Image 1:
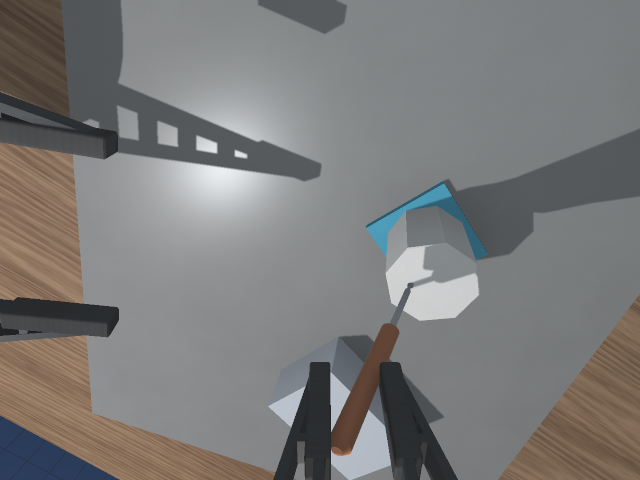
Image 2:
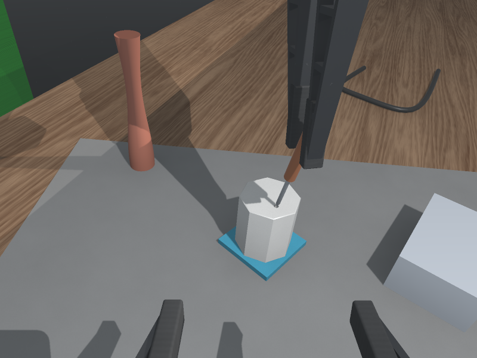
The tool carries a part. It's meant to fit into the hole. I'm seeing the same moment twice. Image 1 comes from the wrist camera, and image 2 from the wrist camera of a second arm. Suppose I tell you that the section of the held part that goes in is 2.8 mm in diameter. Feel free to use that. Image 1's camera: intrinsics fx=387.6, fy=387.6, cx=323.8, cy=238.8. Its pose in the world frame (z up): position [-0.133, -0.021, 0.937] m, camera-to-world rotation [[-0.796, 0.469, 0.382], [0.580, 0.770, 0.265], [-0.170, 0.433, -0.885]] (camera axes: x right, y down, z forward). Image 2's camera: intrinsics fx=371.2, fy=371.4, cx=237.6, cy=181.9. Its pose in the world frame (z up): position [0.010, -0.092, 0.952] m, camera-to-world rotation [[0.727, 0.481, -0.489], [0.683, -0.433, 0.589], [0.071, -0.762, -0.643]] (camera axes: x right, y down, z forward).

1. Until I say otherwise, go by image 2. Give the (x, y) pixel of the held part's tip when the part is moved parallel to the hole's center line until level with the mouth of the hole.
[276, 206]
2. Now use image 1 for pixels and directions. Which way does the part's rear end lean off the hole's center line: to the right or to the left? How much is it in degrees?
15 degrees left
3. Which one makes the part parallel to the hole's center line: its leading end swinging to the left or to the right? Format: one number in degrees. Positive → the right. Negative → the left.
-15
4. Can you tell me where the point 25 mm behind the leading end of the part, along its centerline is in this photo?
[395, 318]
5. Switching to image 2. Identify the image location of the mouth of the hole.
[276, 205]
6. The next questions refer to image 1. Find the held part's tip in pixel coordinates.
[409, 286]
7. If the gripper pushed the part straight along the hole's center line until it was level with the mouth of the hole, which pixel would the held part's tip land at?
[409, 285]
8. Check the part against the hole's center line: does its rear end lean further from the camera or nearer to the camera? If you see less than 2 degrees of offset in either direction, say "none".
none
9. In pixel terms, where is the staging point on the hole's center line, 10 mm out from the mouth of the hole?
[411, 297]
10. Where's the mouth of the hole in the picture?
[411, 285]
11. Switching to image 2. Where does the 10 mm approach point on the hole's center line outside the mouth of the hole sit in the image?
[278, 194]
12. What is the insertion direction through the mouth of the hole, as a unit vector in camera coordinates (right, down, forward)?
[-0.07, 0.76, 0.64]
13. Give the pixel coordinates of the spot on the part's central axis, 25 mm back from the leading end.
[286, 185]
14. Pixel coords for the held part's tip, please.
[276, 206]
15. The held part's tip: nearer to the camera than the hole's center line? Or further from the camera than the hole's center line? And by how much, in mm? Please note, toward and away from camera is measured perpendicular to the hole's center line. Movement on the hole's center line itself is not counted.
0 mm
